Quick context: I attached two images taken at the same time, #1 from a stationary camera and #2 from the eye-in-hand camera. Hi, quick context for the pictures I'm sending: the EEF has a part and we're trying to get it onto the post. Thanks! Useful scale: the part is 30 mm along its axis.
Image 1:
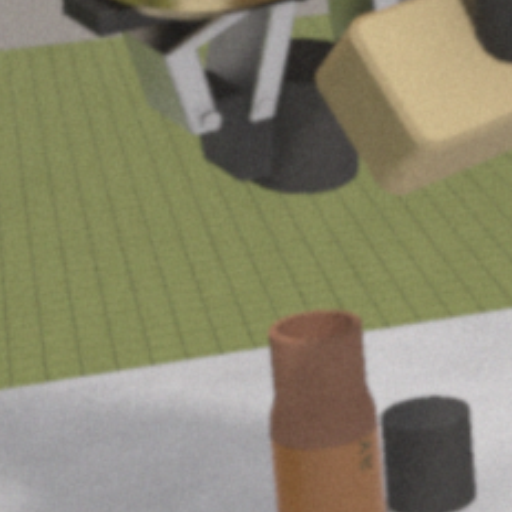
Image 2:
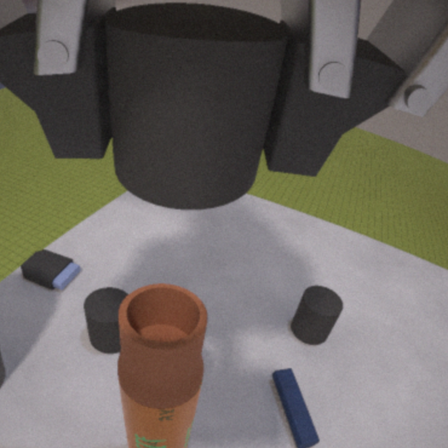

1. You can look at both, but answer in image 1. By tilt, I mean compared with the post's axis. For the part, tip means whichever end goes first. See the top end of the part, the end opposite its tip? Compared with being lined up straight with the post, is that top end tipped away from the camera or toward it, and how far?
Toward the camera, 11 degrees.

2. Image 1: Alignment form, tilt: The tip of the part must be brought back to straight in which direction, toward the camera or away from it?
The tip must be brought back 11° toward the camera.

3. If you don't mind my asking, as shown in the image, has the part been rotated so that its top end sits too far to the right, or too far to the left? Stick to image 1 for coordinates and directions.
Its top end sits 6° too far to the right.

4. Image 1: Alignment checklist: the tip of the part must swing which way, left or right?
right

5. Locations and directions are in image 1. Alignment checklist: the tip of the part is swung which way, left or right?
left

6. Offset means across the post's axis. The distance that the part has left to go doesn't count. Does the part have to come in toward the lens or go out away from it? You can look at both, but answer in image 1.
in

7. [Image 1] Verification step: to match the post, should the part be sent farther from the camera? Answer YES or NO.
NO

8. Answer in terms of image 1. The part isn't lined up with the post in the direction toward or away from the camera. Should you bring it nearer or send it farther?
Nearer
